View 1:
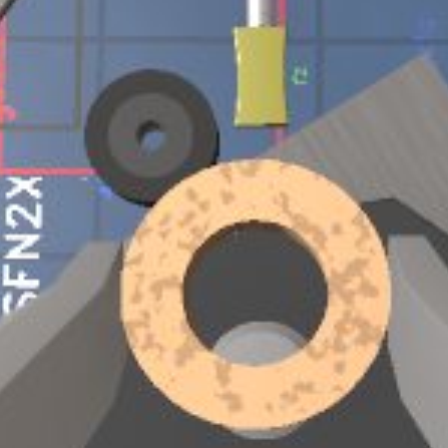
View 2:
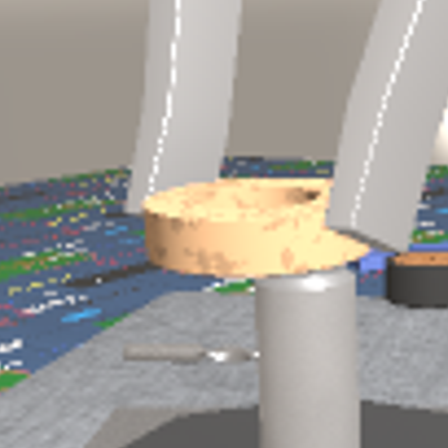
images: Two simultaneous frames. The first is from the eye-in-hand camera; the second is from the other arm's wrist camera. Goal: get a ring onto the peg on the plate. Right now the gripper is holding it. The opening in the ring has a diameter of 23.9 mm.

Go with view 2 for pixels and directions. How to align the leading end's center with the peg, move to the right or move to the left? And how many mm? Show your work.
Leading end at (260, 247), peg at (303, 268)
Gap along the axis ≈ 7.0 mm
Pushed straight on, it lands at (261, 282)
Its miss has a component of 42.5 px to the left
Scale that way ≈ 4.97 px/mm
Offset = 42.5 / 4.97 = 8.6 mm
Answer: Right, 8.6 mm
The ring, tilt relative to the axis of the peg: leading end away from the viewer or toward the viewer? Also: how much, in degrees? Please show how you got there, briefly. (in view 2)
If it were straight, the ring would be seen about 79° from end-on
It's seen about 76° from end-on
Its tail end leans 79 - 76 = 3° toward the viewer, so its leading end points away from the viewer
Answer: Away, 3°
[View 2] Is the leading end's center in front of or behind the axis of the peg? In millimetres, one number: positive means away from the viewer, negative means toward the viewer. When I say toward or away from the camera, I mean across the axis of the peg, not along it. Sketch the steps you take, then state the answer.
Leading end at (260, 247), peg at (303, 268)
Gap along the axis ≈ 7.0 mm
Pushed straight on, it lands at (261, 282)
Its miss has a component of 11.8 px toward the viewer
Scale that way ≈ 1.1 px/mm
Offset = 11.8 / 1.1 = 10.7 mm
Answer: -10.7
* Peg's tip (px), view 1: (262, 380)
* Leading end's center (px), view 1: (258, 299)
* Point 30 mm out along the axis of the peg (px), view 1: (255, 378)
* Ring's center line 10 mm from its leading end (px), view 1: (255, 292)
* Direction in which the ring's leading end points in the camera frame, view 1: [0.04, 0.09, 0.99]
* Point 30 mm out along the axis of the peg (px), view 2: (297, 124)
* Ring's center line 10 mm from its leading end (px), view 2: (257, 197)
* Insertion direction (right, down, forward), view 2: [0.04, 0.99, 0.15]
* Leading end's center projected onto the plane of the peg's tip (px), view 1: (260, 302)
